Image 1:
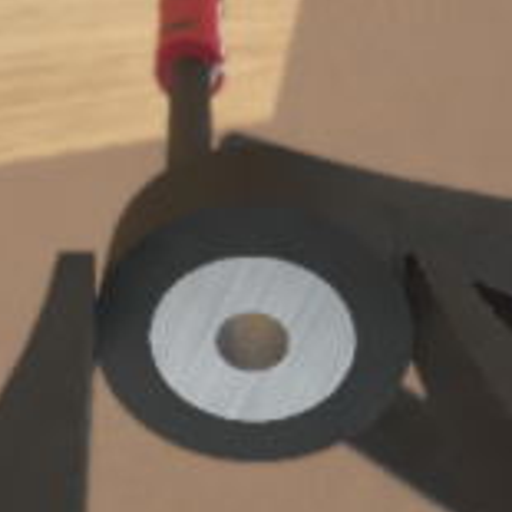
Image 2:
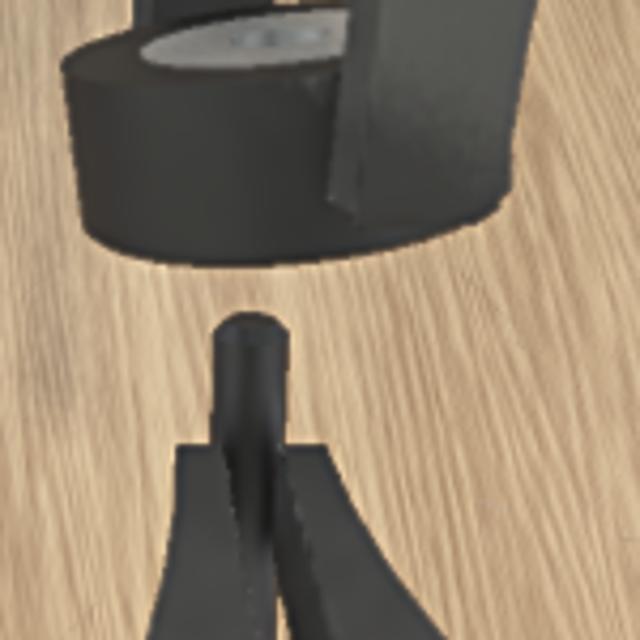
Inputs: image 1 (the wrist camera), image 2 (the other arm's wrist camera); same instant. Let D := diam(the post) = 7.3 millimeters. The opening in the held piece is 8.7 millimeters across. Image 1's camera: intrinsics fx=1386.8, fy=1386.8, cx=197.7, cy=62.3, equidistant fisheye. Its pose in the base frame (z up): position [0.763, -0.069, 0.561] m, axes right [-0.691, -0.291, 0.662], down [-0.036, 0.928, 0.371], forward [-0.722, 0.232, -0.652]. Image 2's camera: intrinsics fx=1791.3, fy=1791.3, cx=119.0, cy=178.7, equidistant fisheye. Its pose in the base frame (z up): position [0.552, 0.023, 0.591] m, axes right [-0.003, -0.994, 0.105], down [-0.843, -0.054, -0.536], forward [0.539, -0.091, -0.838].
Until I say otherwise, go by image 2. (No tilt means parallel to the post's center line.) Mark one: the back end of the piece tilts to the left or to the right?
left
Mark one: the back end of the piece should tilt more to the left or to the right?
right
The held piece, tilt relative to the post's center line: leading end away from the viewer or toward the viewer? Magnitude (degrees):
0 deg
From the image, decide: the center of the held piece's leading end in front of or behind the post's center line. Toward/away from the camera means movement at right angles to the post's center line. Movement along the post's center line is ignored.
in front
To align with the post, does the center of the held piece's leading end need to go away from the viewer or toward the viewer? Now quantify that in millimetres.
away, 7.6 mm
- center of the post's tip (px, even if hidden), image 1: [188, 228]
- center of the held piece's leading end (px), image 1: [256, 273]
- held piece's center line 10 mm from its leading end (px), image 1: [253, 319]
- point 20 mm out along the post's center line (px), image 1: [188, 297]
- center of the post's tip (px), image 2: [251, 319]
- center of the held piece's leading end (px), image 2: [297, 204]
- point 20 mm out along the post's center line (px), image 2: [258, 108]
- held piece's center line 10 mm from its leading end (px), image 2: [286, 91]
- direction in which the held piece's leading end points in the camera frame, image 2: [0.12, 0.96, 0.24]
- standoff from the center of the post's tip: 13.4 mm
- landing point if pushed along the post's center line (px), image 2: [292, 349]
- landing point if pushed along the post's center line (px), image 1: [252, 228]
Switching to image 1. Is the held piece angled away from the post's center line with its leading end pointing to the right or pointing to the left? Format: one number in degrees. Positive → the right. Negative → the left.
4
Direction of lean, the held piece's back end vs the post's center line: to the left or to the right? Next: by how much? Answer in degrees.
left, 4 deg
